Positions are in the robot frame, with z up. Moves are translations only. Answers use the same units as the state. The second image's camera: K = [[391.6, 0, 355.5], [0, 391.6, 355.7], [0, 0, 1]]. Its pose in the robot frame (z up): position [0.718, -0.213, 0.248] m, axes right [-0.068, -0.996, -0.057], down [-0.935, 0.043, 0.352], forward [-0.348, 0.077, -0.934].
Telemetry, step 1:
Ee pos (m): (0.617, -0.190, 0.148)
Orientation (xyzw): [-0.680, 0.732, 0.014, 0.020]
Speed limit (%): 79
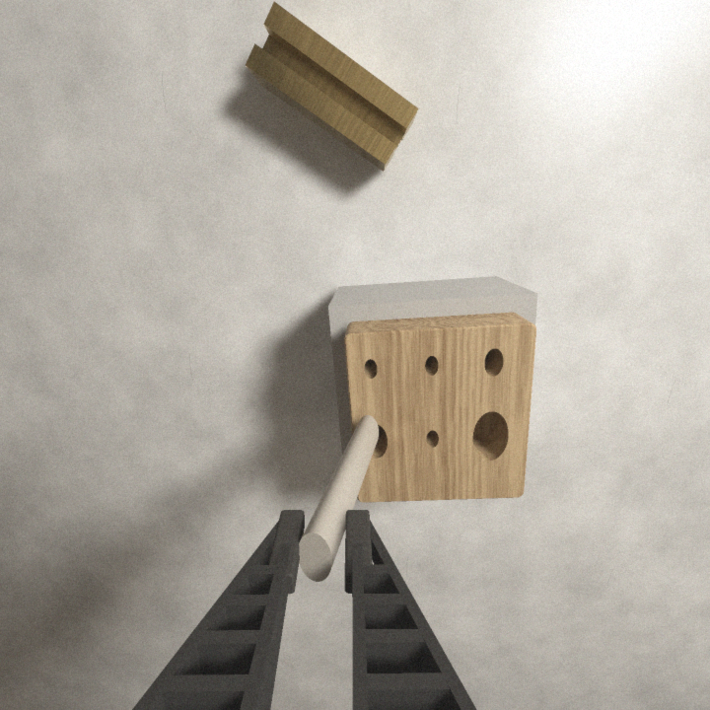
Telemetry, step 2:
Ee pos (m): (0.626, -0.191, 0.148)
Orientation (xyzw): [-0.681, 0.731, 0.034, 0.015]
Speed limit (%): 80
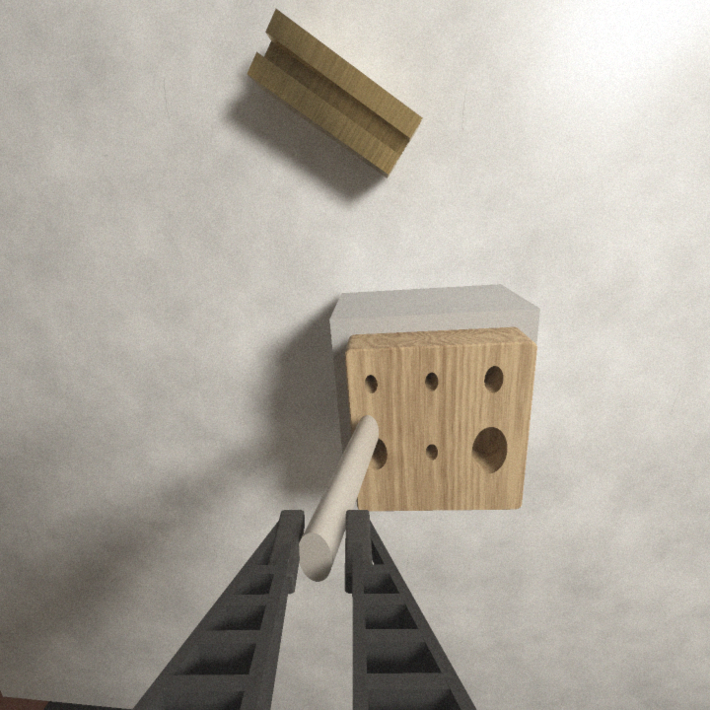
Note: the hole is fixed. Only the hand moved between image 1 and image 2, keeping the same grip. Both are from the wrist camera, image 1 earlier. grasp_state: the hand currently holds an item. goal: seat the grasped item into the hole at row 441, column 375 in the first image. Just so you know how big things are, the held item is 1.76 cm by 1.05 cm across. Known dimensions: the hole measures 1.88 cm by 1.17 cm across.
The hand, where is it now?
(0.626, -0.191, 0.148)
